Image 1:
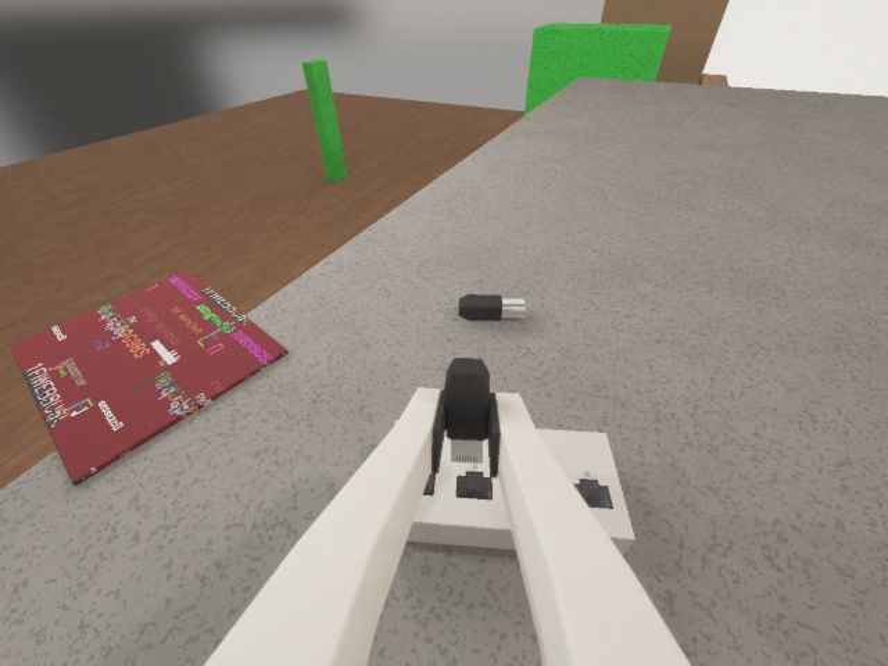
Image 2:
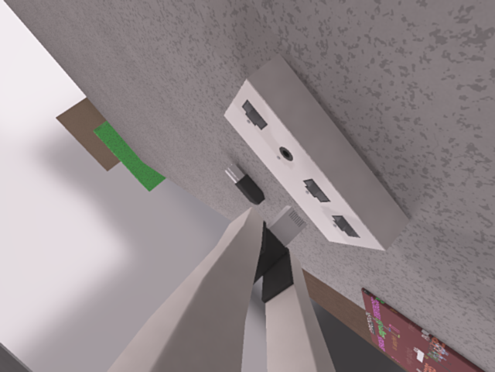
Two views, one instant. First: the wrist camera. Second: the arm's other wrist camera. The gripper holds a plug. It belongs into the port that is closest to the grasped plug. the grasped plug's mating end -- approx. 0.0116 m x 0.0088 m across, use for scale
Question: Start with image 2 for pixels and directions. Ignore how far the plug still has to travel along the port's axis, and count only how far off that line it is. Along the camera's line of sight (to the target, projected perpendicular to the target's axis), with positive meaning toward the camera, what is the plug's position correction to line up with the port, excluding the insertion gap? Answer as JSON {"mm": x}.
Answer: {"mm": 7}

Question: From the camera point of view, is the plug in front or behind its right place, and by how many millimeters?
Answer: Behind, 7 mm

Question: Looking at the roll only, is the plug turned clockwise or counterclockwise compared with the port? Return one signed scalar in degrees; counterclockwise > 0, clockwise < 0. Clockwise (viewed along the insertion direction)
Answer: 0

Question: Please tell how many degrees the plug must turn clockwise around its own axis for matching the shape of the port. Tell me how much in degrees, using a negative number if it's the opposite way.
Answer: 0

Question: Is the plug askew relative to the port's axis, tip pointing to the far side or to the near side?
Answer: Near side

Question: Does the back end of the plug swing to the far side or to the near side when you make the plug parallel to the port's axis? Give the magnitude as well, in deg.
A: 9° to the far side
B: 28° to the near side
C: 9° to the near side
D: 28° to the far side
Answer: C
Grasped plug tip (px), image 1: [467, 455]
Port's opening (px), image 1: [474, 487]
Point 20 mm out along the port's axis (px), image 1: [476, 460]
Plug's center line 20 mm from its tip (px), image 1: [467, 417]
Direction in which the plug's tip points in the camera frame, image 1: [0.03, 0.84, 0.54]
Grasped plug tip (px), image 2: [297, 214]
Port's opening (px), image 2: [316, 190]
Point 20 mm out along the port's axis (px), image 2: [287, 220]
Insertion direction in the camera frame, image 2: [0.71, -0.65, 0.27]
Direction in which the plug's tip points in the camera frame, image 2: [0.72, -0.68, 0.11]
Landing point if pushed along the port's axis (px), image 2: [314, 197]
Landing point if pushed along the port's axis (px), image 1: [466, 472]

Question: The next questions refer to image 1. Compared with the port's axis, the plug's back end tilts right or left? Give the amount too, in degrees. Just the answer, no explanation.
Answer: 2° left

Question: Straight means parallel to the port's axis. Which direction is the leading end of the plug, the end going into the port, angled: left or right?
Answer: right
